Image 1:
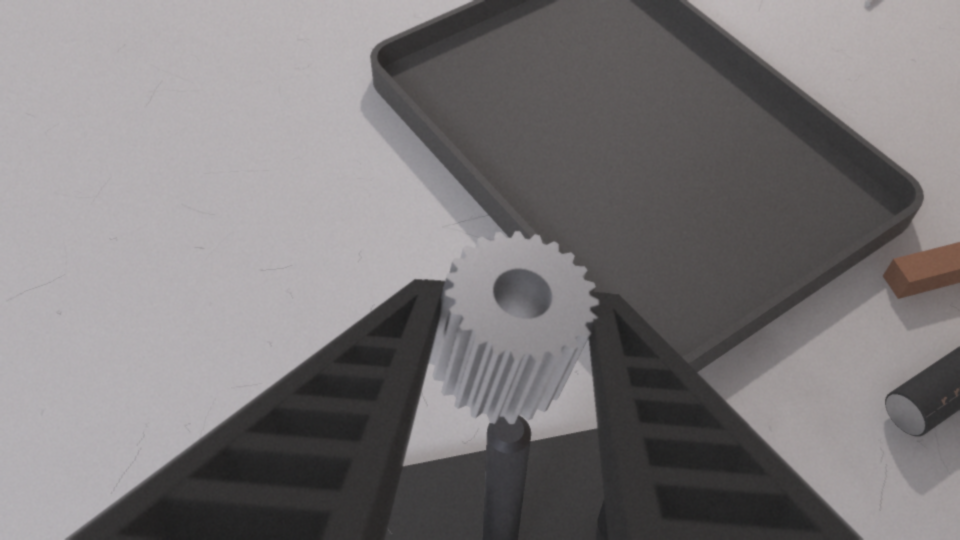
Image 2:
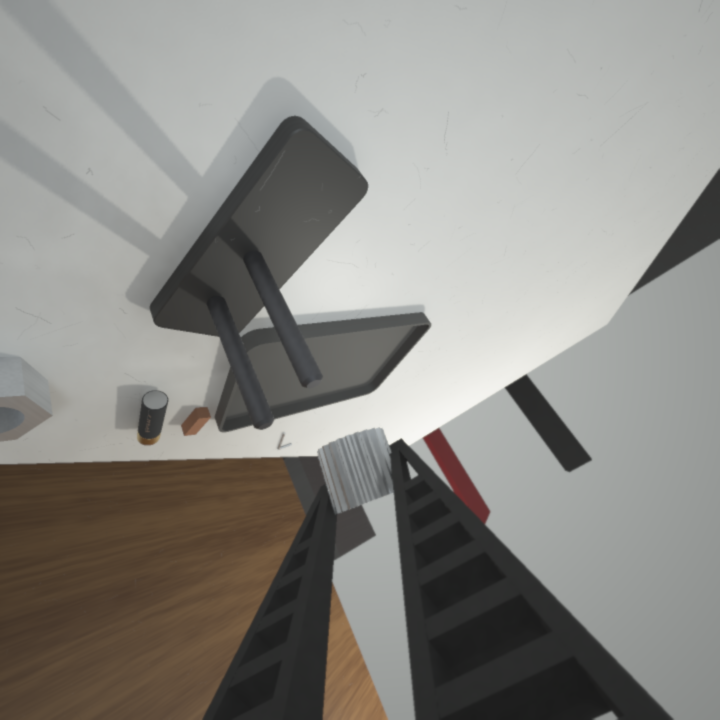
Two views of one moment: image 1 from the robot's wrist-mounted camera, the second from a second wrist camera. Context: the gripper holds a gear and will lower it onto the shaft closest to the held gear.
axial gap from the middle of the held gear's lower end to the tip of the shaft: 25 mm
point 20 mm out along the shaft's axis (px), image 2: [336, 431]
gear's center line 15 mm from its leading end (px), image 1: [515, 313]
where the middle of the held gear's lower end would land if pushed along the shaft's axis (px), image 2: [320, 380]

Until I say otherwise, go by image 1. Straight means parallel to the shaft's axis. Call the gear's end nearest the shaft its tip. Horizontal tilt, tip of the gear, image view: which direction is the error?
Left

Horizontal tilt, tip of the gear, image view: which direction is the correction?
Right
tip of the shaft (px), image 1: [509, 429]
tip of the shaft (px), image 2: [313, 384]
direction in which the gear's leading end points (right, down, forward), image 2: [-0.33, -0.88, 0.36]
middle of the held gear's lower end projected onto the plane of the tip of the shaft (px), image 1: [494, 425]
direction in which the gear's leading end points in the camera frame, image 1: [-0.17, 0.58, 0.80]

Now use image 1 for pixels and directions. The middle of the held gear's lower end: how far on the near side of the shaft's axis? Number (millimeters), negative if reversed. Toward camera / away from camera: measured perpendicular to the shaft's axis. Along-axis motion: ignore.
-1
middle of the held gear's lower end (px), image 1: [498, 360]
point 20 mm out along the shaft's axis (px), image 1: [513, 378]
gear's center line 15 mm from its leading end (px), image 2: [364, 483]
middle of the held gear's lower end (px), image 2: [350, 440]

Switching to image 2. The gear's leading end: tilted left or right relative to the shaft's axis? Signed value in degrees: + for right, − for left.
8

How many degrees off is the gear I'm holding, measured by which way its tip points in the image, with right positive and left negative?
8°

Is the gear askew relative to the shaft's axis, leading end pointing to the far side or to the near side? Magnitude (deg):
4 degrees to the near side

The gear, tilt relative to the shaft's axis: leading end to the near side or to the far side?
near side
